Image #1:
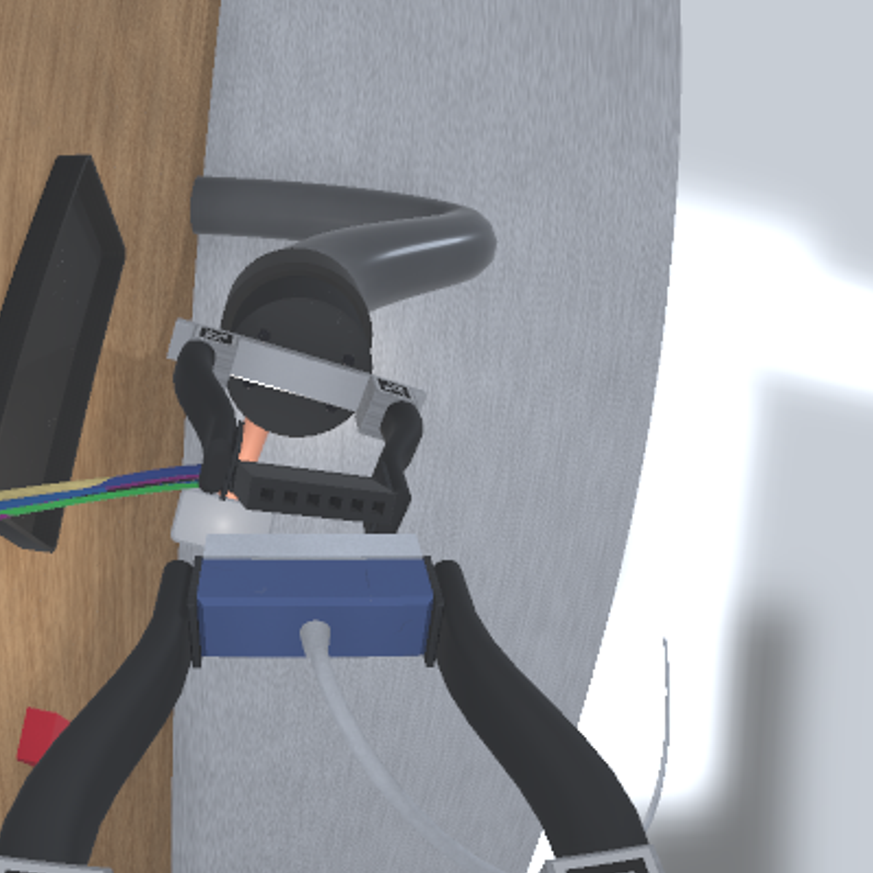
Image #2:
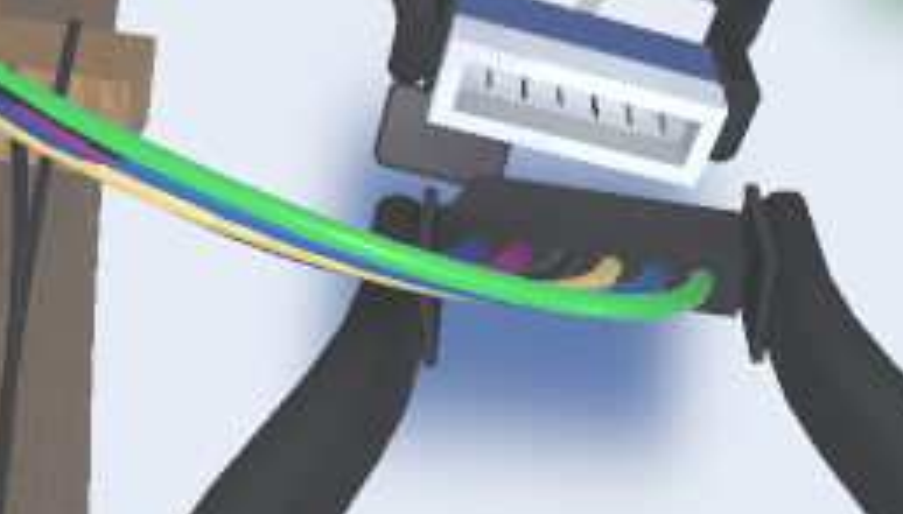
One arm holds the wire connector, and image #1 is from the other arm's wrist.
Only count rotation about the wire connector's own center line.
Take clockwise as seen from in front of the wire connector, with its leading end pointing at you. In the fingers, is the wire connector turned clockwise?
no
